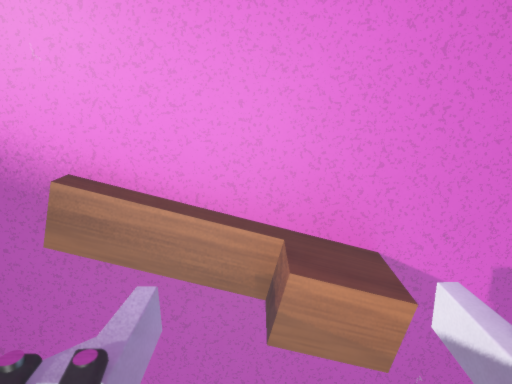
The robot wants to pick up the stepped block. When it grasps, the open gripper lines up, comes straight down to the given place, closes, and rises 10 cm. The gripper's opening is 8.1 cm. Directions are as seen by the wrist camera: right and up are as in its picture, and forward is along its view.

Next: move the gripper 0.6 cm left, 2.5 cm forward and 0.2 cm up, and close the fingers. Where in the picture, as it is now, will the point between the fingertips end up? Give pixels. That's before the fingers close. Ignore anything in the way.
(272, 279)

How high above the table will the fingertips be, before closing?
3.0 cm

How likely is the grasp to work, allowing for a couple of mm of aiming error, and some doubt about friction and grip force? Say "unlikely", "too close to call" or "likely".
unlikely

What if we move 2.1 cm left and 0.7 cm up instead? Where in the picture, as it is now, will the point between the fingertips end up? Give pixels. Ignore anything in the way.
(224, 284)

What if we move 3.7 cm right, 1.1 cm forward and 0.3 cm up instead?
(405, 286)

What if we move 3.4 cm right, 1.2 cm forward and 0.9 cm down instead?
(396, 324)

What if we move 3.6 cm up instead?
(296, 187)

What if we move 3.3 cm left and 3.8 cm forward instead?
(202, 276)
